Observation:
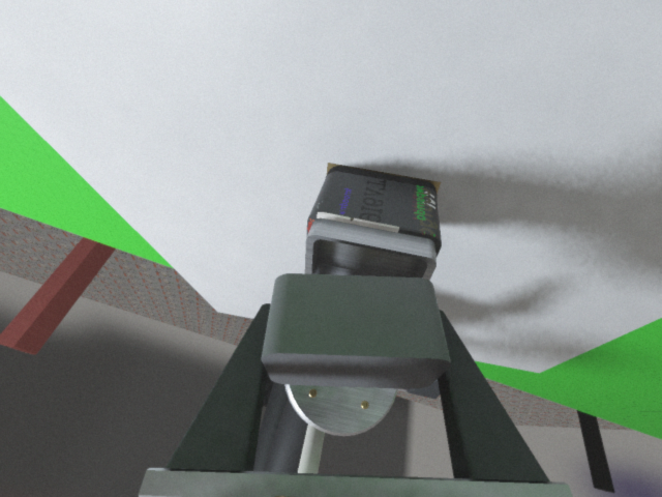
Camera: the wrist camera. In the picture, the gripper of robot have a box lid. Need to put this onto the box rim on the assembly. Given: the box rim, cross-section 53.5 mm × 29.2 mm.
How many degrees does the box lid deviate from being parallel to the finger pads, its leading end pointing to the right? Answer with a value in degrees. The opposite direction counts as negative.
0

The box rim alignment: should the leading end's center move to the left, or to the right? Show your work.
Leading end at (351, 299), box rim at (365, 270)
Gap along the axis ≈ 14.9 mm
Pushed straight on, it lands at (356, 272)
Its miss has a component of 8.4 px to the left
Scale that way ≈ 2.33 px/mm
Offset = 8.4 / 2.33 = 3.6 mm
So: right

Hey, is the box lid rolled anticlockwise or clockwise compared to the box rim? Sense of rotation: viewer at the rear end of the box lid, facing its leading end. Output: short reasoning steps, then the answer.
Across its leading end, its midline runs from (278, 296) to (425, 301)
Matched to the box rim, that would run from (277, 294) to (424, 303)
So it's rolled about 3° anticlockwise
So: anticlockwise

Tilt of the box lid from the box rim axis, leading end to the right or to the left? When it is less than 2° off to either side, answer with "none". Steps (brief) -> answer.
Leading end at (351, 299)
20 mm back along its center line: (352, 348)
If it were straight, that would be at (343, 344)
The difference has a component of 10.2 px to the right
At about 2.85 px/mm, that's 10.2 / 2.85 = 3.6 mm
Its rear end leans asin(3.6 / 20) = 10° that way, so its leading end points to the left
So: left

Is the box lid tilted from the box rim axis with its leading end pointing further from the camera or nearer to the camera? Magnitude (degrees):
8° nearer

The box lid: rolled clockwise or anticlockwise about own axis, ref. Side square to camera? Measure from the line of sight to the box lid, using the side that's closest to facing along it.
clockwise

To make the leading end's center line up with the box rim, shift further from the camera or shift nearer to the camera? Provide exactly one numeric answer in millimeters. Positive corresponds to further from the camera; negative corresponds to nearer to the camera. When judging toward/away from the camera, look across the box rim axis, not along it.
-1.9

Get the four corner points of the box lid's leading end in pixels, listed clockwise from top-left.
(272, 272), (438, 277), (414, 320), (282, 316)

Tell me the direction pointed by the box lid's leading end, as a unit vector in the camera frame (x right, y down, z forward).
[0.03, -0.78, 0.63]

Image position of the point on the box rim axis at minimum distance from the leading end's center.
(361, 297)

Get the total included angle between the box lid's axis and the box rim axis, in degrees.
13
